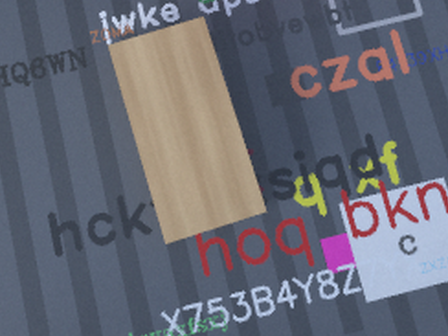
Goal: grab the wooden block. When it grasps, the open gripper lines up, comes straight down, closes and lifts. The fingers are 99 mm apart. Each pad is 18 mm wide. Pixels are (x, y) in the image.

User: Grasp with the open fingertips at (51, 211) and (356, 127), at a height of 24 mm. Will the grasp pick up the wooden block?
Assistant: No
